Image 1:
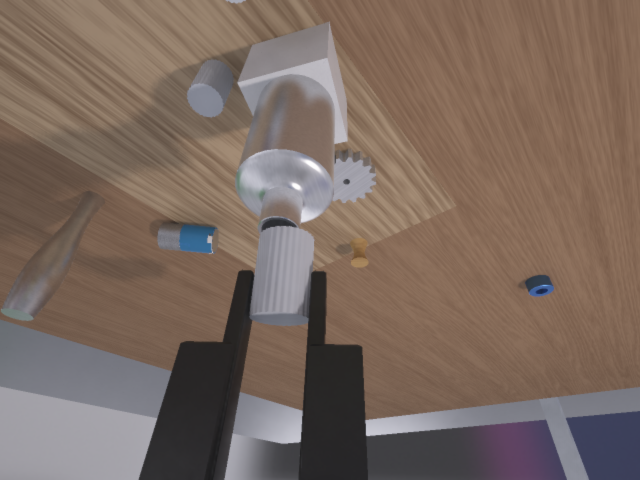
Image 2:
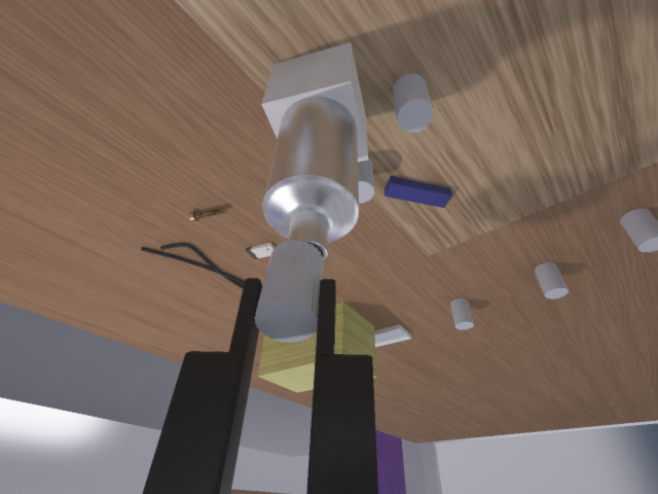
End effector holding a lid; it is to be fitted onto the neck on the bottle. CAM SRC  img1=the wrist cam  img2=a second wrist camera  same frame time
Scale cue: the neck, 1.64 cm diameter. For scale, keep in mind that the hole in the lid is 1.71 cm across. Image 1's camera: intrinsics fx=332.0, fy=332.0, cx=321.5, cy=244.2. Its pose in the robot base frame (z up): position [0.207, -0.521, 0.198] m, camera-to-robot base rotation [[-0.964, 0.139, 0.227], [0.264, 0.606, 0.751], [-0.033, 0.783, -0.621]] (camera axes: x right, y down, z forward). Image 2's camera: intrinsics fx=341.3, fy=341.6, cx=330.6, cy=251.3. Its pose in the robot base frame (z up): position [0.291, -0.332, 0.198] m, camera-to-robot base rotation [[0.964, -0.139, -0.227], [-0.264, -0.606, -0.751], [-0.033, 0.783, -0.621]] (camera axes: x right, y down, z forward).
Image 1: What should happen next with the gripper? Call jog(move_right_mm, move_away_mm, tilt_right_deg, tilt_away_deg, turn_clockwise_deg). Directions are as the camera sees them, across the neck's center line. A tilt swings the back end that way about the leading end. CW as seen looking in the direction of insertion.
jog(-3.6, 0.4, -2, -12, 0)
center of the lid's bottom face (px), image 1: x=287, y=239
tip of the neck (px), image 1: x=278, y=231
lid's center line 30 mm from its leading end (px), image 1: x=280, y=317
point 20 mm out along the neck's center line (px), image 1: x=272, y=274
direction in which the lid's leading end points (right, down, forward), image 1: [0.03, -0.90, 0.43]
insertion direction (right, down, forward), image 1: [0.03, -0.78, 0.62]
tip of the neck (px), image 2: x=306, y=254
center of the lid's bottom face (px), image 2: x=296, y=261
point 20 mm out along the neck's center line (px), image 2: x=302, y=297
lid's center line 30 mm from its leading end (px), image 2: x=286, y=321
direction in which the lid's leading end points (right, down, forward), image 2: [0.03, -0.63, 0.78]
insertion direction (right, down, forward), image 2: [0.03, -0.78, 0.62]
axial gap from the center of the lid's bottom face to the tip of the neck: 4 mm
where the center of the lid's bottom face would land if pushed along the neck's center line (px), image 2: x=297, y=253
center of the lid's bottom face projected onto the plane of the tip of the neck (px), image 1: x=288, y=231
